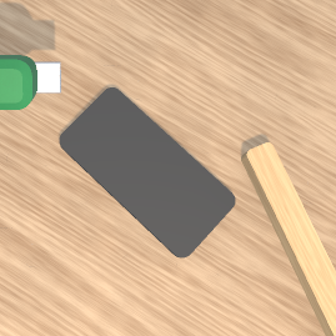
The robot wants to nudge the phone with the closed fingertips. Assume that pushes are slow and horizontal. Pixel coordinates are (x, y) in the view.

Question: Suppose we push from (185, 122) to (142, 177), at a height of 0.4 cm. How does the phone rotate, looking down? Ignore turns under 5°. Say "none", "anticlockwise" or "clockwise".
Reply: none
